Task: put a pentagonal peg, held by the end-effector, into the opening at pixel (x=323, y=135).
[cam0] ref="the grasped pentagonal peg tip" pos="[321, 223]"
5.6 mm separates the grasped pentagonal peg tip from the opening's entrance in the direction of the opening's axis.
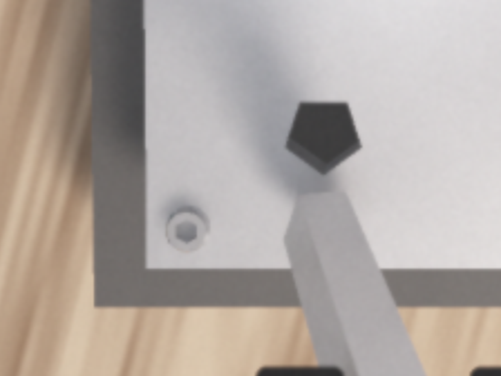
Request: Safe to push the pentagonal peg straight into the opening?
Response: Not yet. Swing the pentagonal peg's back end 15° left and 4° closer to the camera, pivoting on its tip. Shift the pentagonal peg 0.27 cm left and 0.94 cm closer to the camera. Then push it straight in.

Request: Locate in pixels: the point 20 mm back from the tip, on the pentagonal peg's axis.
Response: [350, 304]

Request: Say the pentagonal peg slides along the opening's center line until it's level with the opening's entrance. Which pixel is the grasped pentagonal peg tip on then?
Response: [324, 209]

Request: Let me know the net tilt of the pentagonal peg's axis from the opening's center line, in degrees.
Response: 16
